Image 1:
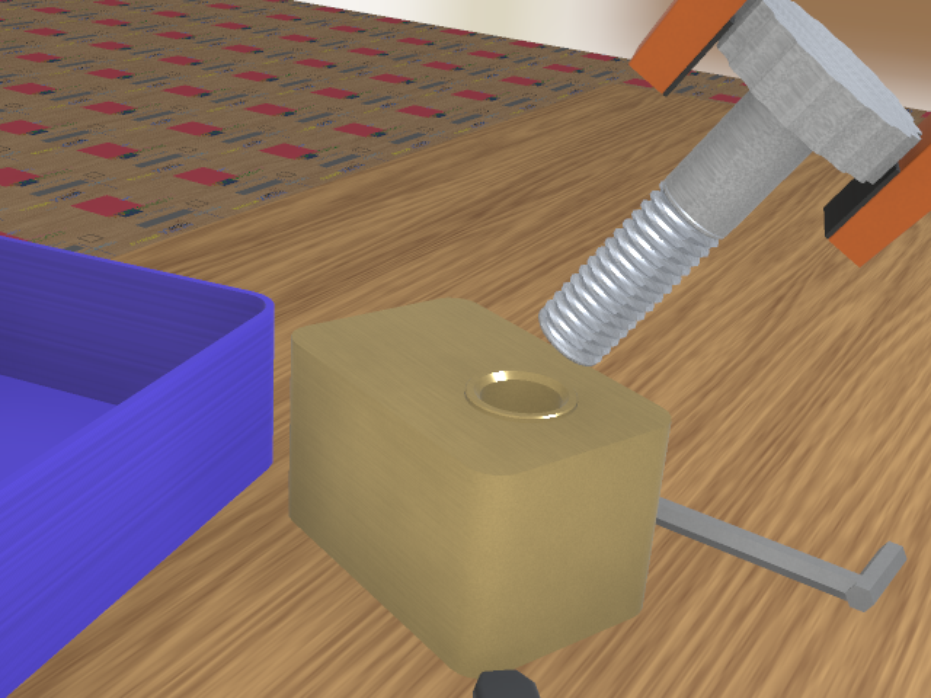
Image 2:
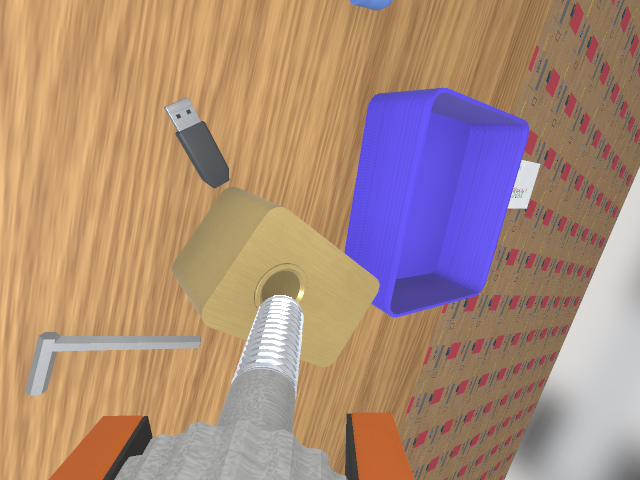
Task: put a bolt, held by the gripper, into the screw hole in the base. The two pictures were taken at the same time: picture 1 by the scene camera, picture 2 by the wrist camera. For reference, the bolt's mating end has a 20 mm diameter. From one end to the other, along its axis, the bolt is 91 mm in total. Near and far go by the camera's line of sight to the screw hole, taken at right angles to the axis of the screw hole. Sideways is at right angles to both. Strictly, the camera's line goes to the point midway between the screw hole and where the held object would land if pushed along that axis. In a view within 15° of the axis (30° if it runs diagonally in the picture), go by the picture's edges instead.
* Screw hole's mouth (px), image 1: (521, 391)
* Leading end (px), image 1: (567, 338)
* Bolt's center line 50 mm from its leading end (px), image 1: (706, 196)
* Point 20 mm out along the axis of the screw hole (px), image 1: (528, 319)
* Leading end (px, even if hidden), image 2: (280, 314)
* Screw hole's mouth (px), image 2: (283, 292)
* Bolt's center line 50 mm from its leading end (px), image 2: (260, 404)
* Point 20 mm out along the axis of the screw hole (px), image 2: (305, 310)
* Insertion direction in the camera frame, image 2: [-0.58, -0.30, 0.76]
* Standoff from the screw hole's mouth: 16.4 mm
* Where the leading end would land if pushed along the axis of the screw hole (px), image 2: (264, 298)
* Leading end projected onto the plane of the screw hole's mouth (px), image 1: (560, 397)
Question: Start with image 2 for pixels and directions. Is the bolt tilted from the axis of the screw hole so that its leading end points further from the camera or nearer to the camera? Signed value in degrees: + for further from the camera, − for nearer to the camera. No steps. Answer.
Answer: +25
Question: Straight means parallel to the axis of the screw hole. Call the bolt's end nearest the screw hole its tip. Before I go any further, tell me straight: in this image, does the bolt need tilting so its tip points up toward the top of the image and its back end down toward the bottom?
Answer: No
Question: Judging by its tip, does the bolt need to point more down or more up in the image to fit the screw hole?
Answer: down
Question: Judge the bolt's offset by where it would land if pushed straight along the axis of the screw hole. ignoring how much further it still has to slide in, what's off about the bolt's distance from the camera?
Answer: it's too close
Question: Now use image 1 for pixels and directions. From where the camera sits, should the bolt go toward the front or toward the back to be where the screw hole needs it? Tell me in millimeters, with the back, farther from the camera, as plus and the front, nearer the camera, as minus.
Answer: +1.0 mm
